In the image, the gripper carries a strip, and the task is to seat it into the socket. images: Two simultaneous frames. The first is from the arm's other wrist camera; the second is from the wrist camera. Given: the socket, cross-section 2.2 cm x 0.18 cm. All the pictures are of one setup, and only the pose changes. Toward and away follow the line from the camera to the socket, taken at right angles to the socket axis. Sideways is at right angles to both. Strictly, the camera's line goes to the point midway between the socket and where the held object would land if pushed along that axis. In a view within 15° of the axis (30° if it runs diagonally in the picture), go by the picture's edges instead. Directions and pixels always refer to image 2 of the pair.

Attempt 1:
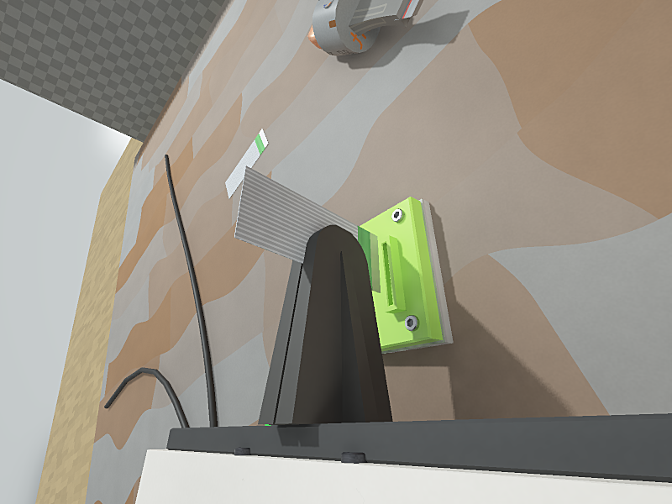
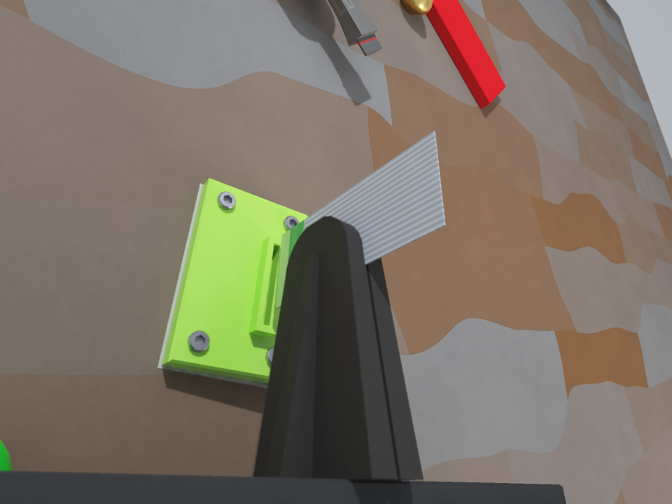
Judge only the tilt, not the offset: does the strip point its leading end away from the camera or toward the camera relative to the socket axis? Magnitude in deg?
7° toward

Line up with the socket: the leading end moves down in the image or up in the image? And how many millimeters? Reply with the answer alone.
1.9 mm down
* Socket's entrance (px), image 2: (272, 283)

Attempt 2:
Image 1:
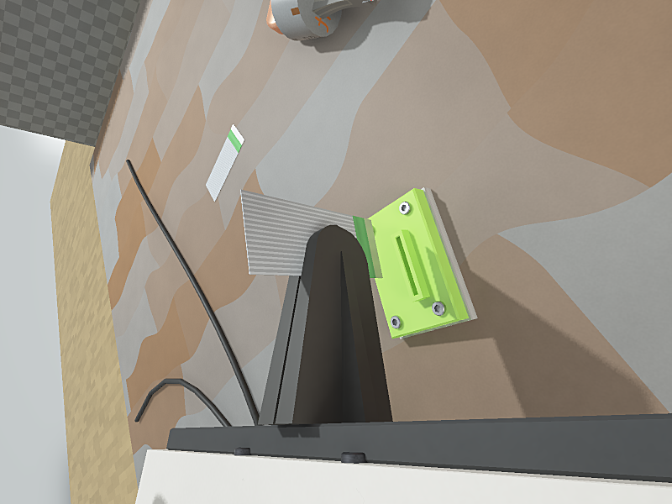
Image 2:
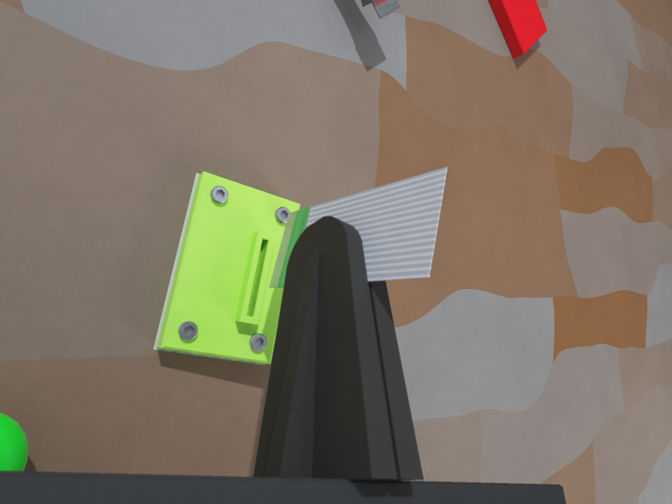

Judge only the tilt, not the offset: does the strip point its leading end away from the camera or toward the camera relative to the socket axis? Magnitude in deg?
7° toward

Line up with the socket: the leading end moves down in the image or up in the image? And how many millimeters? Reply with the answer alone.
5.9 mm down

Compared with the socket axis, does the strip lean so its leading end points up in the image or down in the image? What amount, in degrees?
3° up
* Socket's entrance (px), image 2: (258, 277)

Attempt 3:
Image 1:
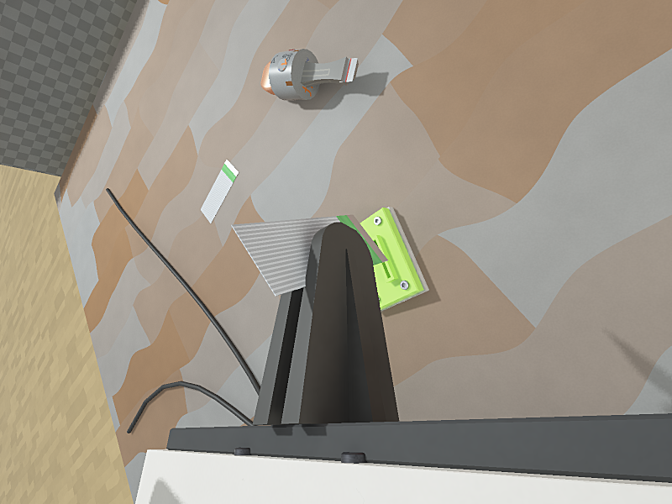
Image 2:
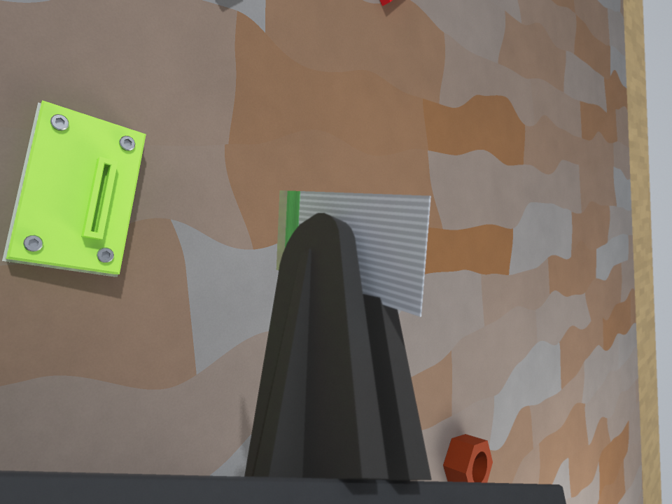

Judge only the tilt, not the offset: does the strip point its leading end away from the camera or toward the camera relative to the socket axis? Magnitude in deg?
5° away

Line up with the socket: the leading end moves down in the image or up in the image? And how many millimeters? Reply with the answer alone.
23.2 mm up

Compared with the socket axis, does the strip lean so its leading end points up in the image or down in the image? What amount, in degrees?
8° up
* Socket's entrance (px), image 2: (101, 197)

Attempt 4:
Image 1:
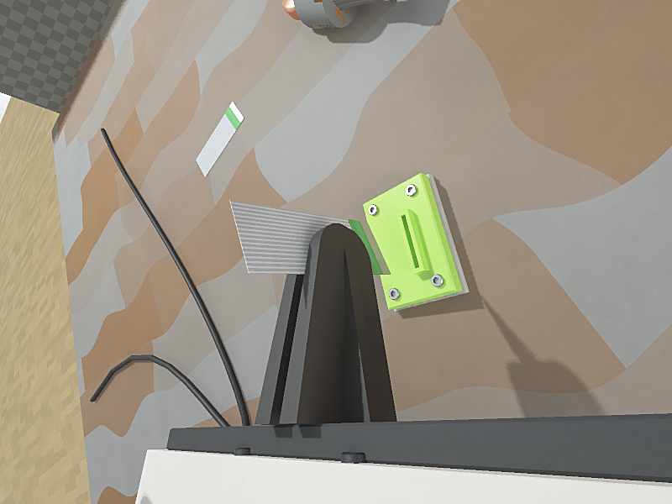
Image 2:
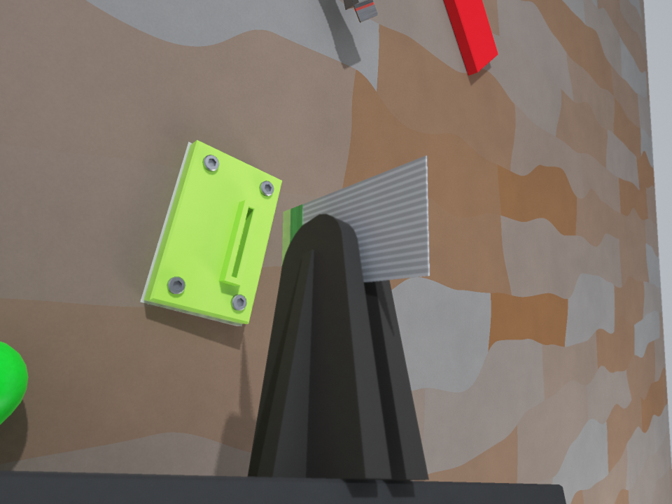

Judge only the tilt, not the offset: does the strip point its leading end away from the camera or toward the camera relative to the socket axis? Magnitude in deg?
4° away

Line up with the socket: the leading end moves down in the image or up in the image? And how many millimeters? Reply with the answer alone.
4.6 mm up

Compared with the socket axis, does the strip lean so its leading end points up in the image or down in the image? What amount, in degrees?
2° down
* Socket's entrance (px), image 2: (243, 242)
